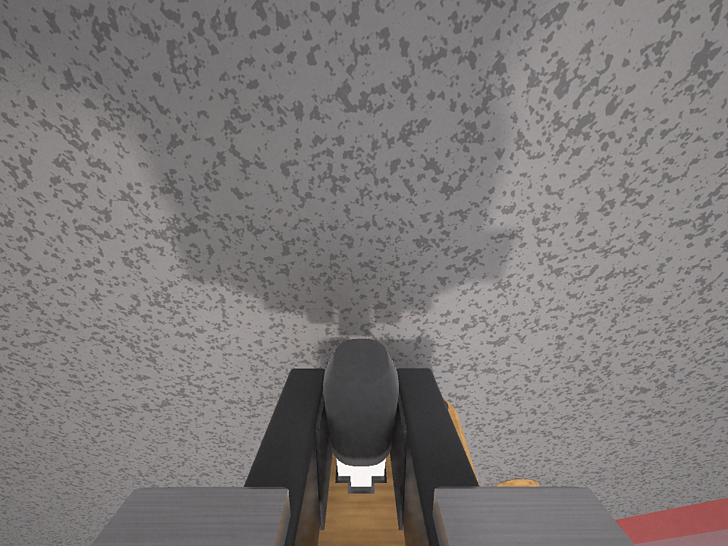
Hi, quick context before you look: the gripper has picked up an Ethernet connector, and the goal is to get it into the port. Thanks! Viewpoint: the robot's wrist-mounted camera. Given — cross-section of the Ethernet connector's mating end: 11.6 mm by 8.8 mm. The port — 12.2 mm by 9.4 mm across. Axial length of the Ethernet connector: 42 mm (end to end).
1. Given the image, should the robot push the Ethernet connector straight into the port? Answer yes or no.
Yes. It's lined up and straight, so push it straight in.
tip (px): (361, 461)
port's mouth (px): (361, 464)
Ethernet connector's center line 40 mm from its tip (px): (360, 366)
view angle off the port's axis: 21 degrees
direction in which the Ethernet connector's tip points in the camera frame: [0.00, 0.83, 0.56]
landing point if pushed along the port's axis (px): (361, 465)
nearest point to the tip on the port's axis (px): (361, 460)
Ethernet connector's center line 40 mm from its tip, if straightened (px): (360, 365)
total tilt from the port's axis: 1 degree
